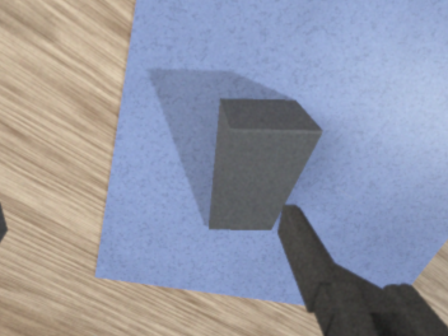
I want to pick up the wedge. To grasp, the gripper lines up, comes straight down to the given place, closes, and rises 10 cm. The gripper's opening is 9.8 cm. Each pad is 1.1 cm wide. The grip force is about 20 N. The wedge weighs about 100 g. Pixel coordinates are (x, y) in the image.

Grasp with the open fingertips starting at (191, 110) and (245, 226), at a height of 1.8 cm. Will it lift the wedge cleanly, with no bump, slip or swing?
No.
